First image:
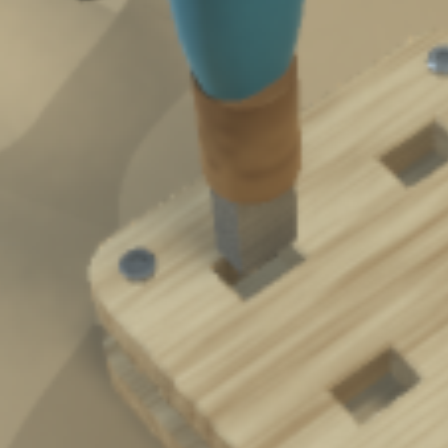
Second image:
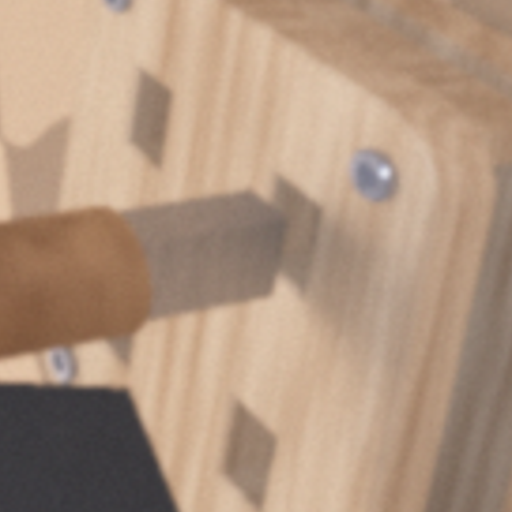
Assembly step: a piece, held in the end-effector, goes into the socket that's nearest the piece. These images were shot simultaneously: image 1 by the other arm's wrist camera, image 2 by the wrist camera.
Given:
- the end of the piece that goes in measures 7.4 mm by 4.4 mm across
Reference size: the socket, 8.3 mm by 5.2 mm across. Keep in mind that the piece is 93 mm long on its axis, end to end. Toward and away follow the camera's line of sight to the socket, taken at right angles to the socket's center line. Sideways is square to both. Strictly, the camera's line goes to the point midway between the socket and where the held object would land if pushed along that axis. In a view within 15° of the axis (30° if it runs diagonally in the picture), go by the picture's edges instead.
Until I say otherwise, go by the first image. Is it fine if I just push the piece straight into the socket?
Yes. It's lined up and straight, so guide it straight in.
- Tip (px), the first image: [257, 245]
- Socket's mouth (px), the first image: [259, 262]
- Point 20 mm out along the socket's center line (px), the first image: [251, 149]
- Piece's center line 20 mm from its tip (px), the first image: [249, 130]
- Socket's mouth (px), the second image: [286, 233]
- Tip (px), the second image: [263, 241]
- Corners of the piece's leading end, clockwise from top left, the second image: [253, 188], [289, 217], [274, 296], [239, 264]
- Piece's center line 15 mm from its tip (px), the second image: [110, 269]
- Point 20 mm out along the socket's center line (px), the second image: [83, 271]
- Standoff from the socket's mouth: 2.7 mm
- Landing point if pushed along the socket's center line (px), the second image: [289, 237]
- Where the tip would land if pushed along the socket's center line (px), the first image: [258, 259]
